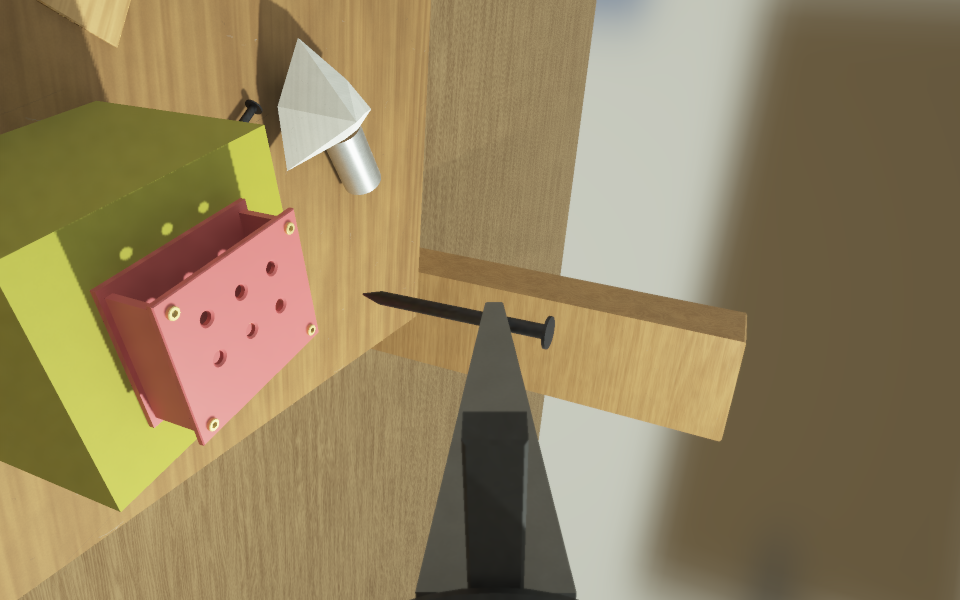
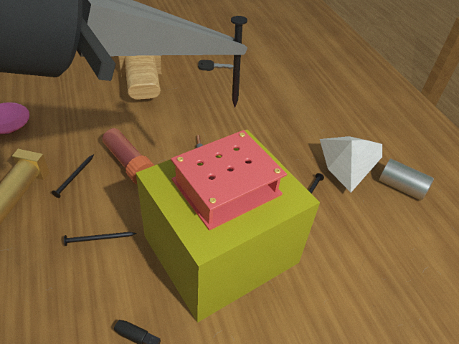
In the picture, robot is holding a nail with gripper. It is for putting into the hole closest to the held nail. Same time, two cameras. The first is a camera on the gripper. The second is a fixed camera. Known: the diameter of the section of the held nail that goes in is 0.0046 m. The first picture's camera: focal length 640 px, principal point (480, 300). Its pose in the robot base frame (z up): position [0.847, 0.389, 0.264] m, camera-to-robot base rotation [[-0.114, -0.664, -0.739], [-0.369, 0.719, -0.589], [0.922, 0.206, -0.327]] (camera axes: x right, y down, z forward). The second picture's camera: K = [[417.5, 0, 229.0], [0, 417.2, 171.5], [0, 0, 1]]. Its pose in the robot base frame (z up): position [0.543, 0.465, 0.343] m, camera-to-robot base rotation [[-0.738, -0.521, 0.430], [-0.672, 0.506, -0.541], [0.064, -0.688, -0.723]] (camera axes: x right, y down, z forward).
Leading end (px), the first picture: (363, 294)
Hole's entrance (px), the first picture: (272, 268)
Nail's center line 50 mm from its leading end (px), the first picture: (500, 322)
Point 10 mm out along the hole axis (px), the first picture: (294, 273)
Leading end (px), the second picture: (234, 107)
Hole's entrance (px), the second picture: (236, 148)
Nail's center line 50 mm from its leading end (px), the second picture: (237, 43)
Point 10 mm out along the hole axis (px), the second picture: (237, 138)
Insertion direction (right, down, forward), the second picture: [-0.06, 0.69, 0.72]
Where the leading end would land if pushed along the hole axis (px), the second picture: (230, 148)
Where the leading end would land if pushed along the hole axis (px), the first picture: (263, 270)
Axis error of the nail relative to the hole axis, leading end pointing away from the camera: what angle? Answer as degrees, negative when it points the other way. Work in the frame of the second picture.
-1
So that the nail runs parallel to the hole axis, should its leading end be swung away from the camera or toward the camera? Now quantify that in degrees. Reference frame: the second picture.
Away, 1 deg
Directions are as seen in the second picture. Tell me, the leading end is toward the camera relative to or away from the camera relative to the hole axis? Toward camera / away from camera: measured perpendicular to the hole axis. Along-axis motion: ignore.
Toward
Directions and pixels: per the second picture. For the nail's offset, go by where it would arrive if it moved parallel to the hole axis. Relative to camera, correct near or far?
Far
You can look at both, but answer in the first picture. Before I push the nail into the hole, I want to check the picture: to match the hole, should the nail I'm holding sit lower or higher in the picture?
higher
